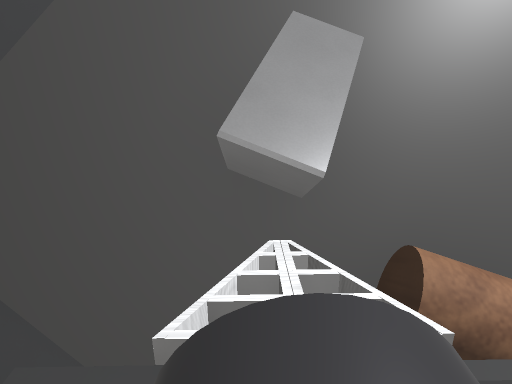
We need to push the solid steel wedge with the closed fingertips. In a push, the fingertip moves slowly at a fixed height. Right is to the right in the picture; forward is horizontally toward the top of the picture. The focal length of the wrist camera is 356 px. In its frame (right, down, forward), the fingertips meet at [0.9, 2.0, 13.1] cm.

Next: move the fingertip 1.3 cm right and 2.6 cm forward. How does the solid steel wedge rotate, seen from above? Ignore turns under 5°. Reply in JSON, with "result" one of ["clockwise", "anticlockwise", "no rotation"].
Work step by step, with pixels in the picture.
The push goes from [279, 246] to [314, 176].
In the picture, it goes mostly up.
The center of mass is at [291, 112]. Projected to the push's height, it's at [293, 106].
The push's line passes right of the center of mass.
Pushing up, right of the center of mass, turns it counterclockwise.
Answer: {"result": "anticlockwise"}
